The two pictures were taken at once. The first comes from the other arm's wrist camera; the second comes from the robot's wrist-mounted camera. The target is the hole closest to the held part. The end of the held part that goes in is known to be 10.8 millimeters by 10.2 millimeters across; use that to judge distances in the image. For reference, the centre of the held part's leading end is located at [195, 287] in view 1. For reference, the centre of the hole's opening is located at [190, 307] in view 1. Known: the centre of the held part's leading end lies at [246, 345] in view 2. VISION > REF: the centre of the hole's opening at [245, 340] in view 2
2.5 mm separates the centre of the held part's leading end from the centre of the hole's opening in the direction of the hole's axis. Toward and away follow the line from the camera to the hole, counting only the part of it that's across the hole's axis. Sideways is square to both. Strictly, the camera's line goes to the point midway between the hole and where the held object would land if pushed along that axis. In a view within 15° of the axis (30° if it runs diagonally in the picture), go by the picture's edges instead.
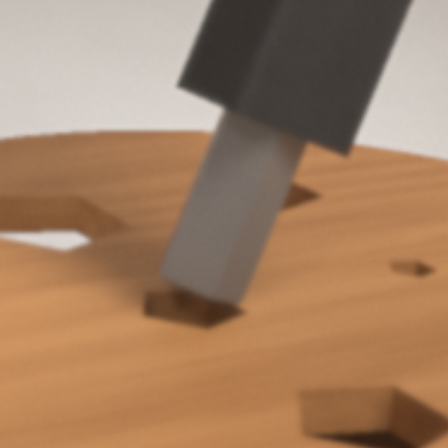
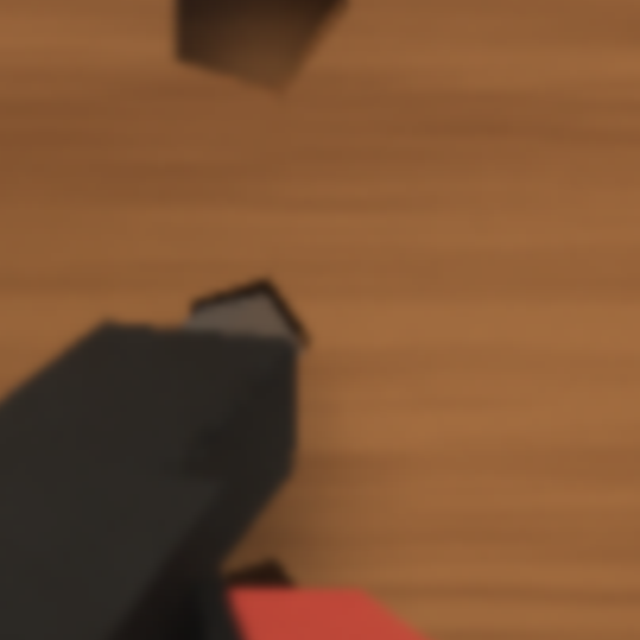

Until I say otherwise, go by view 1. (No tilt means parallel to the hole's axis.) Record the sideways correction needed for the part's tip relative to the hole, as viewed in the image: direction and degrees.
Right, 17°
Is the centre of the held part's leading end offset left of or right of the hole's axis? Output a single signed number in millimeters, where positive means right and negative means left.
+0.3
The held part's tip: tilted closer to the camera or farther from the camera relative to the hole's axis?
Closer
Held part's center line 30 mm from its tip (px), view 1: [295, 42]
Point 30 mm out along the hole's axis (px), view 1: [214, 51]
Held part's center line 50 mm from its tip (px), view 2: [91, 499]
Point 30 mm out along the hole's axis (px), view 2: [297, 427]
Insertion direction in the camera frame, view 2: [0.00, -0.16, 0.99]
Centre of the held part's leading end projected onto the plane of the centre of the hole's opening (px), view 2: [243, 338]
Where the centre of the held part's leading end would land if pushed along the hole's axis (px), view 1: [193, 308]
